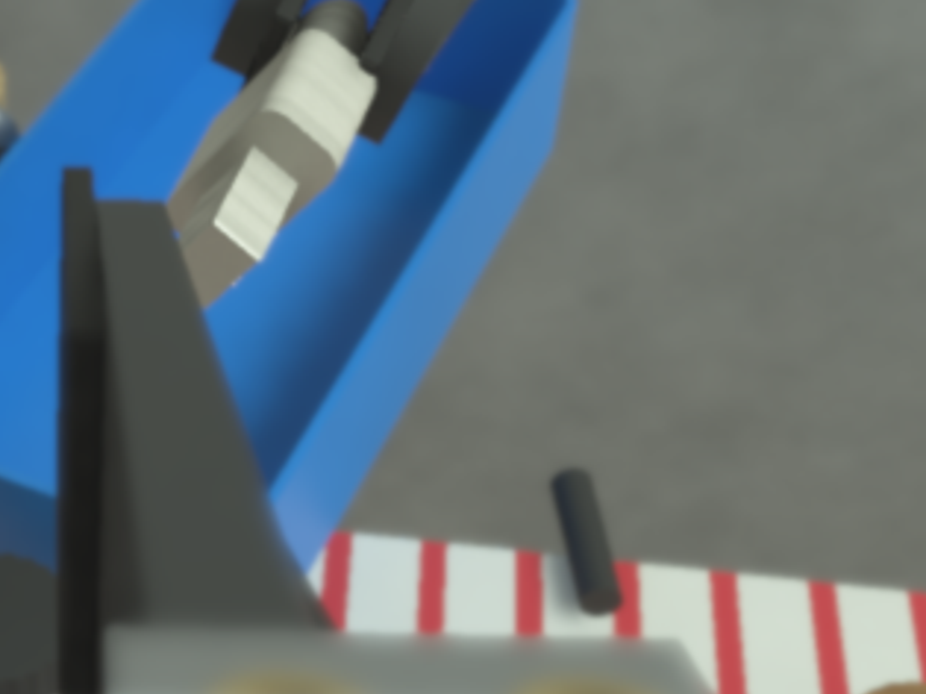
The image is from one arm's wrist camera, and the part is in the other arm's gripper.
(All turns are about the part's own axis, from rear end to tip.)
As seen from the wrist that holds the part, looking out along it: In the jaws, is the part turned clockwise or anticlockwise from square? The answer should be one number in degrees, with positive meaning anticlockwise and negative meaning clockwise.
16
